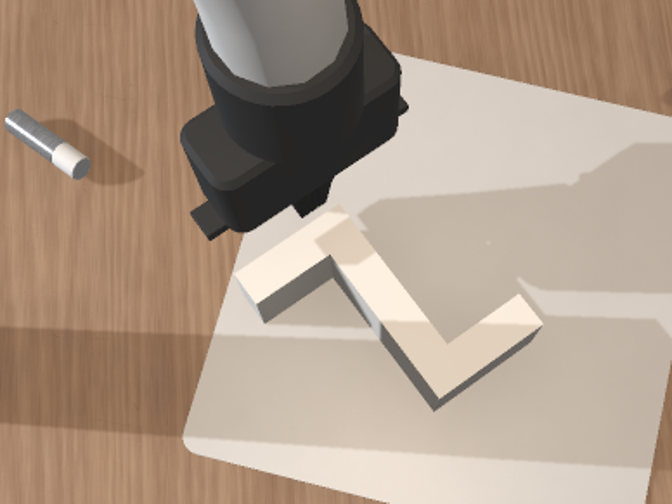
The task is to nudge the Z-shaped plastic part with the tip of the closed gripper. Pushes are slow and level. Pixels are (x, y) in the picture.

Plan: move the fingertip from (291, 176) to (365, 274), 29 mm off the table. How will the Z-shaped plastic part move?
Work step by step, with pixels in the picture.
In the picture, it goes mostly down.
The center of mass is at (387, 309). Projected to the push's height, it's at (387, 301).
The push's line passes through the center of mass.
Pushing down, through the center of mass, slides it with almost no turn.
Answer: It slides along with almost no turn.
